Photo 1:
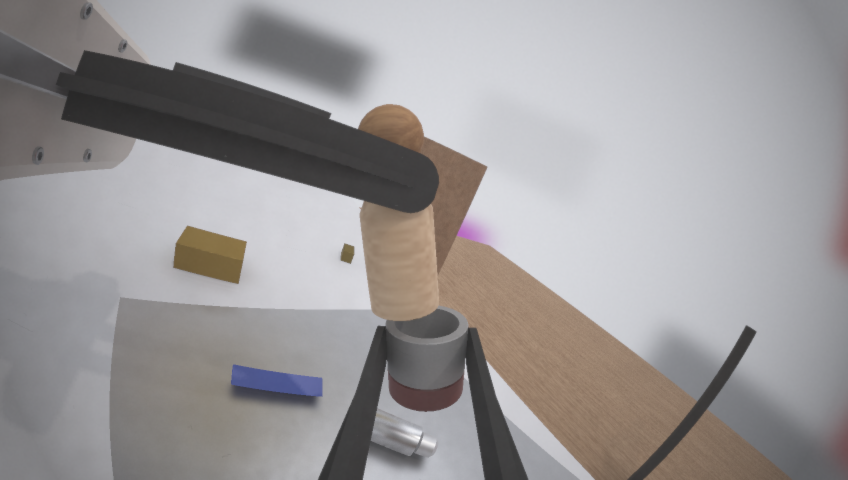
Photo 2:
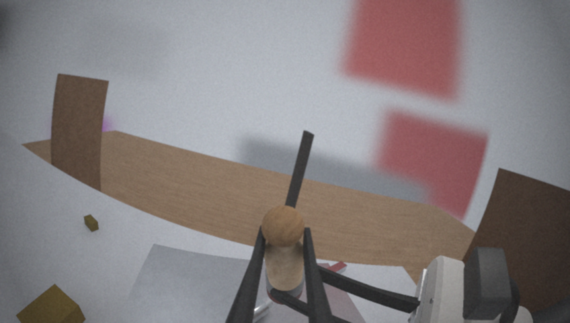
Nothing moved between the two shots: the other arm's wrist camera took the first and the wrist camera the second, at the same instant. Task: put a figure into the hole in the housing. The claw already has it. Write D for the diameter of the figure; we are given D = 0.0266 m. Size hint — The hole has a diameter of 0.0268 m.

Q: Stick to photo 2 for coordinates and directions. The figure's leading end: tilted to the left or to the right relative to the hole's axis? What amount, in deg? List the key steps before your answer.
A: Leading end at (285, 275)
50 mm back along its center line: (283, 240)
If it were straight, that would be at (287, 236)
The difference has a component of 3.7 px to the left
At about 1.65 px/mm, that's 3.7 / 1.65 = 2.2 mm
Its back end leans asin(2.2 / 50) = 3° that way, so its leading end points to the right
Answer: right, 3°
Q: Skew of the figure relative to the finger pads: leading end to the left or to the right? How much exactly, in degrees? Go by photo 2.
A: right, 3°
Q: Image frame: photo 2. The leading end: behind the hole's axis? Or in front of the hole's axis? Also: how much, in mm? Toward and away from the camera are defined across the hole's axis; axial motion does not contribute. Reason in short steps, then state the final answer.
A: Photo 2: leading end at (285, 275), hole at (285, 271)
Photo 1: leading end at (405, 305), hole at (427, 321)
Let g be the gap along the axis, d the offset away from photo 2's camera, and s the offset to the right in photo 2
s ≈ -0.2 mm
In photo 2 it looks -3.5 mm out along the axis: 0.51 g + 0.86 d = -3.5
In photo 1 it looks 6.2 mm out along the axis: 0.88 g + 0.23 d - 0.42 s = 6.2
Solving: g = 9.5 mm, d = -9.7 mm
Answer: in front, 9.7 mm
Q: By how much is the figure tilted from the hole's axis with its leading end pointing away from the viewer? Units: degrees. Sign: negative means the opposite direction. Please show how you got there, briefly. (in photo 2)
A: If it were straight, the figure would be seen about 30° from end-on
It's seen about 26° from end-on
Its back end leans 30 - 26 = 4° toward the viewer, so its leading end points away from the viewer
Answer: 4
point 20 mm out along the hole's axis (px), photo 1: (427, 277)
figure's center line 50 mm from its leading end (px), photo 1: (393, 175)
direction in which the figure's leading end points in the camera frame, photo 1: [0.07, 0.97, 0.21]
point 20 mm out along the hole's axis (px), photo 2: (286, 258)
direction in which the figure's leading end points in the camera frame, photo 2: [0.02, 0.84, 0.54]
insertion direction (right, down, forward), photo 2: [-0.03, 0.88, 0.48]
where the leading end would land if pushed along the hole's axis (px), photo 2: (284, 281)
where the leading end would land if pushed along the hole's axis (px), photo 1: (405, 326)
